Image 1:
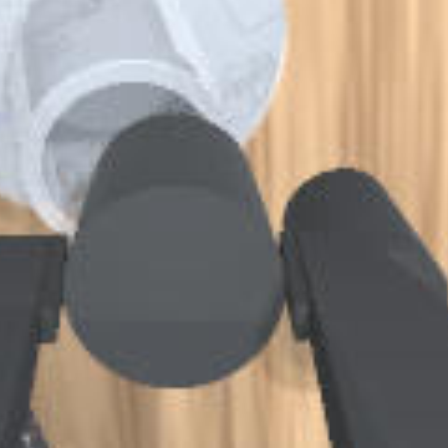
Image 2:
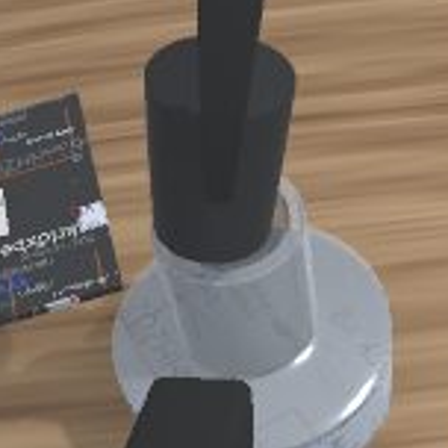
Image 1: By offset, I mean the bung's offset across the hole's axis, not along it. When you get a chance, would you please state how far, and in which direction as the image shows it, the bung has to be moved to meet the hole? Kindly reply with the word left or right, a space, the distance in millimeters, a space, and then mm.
left 5 mm
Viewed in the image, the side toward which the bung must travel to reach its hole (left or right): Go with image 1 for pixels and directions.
Left
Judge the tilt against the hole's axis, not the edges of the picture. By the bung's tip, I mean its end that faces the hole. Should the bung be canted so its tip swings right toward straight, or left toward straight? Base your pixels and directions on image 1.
Left
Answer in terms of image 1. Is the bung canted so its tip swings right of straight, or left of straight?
Right
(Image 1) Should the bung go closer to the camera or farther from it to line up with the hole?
Closer
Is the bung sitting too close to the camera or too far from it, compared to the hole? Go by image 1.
Too far
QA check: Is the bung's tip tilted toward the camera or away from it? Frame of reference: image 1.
The tip is tilted 12° away from the camera.
